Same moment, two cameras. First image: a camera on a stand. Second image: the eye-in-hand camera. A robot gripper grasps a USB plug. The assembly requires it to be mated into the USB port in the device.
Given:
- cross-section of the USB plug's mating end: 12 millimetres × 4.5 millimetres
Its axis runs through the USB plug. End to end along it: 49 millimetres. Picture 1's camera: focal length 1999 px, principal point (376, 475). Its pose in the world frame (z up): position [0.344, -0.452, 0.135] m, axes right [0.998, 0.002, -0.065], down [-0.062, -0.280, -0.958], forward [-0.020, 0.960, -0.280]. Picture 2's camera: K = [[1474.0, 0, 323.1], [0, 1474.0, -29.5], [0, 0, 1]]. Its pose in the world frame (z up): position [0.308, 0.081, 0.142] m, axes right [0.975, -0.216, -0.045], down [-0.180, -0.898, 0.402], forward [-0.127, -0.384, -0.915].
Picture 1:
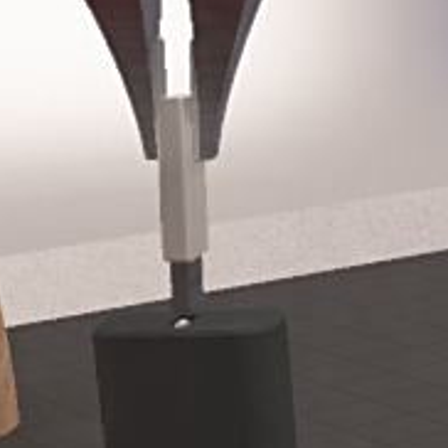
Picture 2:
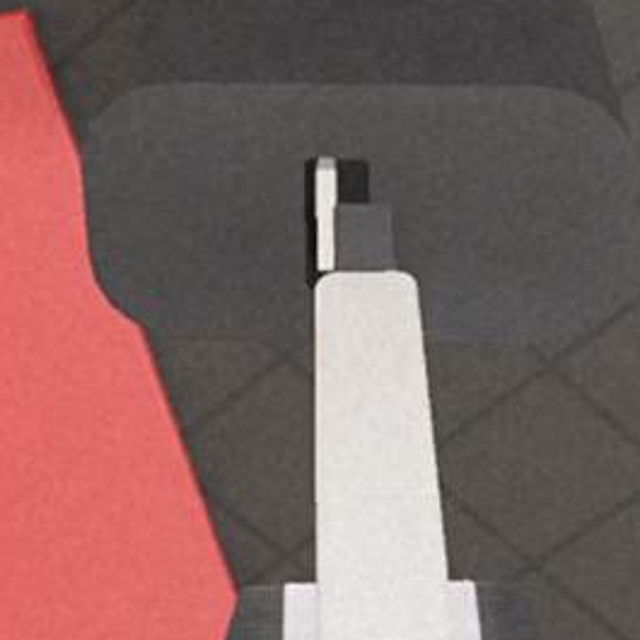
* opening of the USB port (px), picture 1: (182, 320)
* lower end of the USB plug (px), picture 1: (188, 305)
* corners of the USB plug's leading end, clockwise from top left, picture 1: (171, 310), (186, 300), (204, 301), (189, 311)
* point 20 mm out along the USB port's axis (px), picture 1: (175, 237)
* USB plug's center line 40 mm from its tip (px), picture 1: (180, 136)
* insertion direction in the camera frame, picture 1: [0.07, 0.96, 0.28]
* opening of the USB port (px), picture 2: (337, 226)
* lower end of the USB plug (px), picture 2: (361, 266)
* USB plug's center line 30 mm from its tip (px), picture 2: (375, 553)
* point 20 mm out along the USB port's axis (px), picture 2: (326, 387)
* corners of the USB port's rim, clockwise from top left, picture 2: (303, 158), (369, 159), (368, 291), (306, 290)
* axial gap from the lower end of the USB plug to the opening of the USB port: 4 mm
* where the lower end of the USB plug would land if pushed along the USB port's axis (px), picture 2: (362, 239)
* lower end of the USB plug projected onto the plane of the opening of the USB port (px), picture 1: (189, 321)
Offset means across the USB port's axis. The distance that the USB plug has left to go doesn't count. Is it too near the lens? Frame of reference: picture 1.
Yes
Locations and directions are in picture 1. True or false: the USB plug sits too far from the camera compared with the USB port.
False
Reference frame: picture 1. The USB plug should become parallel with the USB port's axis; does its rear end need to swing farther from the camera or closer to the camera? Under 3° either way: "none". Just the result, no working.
none
